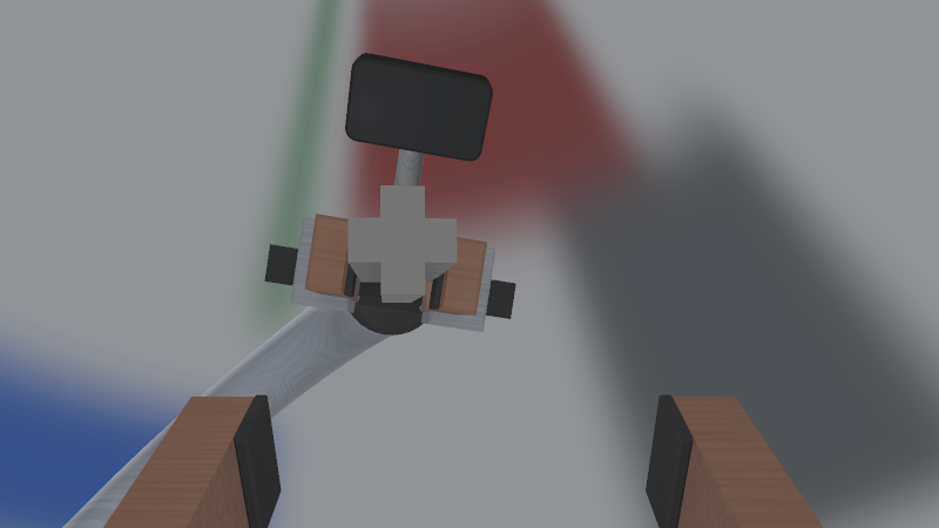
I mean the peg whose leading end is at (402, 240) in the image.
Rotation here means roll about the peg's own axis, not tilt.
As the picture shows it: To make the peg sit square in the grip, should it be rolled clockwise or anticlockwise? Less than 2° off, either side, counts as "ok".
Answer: Clockwise
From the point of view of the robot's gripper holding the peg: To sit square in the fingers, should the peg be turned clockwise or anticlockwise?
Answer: Anticlockwise
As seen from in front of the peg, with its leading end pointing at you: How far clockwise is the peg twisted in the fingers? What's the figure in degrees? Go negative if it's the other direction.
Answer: -9
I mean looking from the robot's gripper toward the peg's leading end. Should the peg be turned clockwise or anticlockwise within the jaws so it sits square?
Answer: Anticlockwise
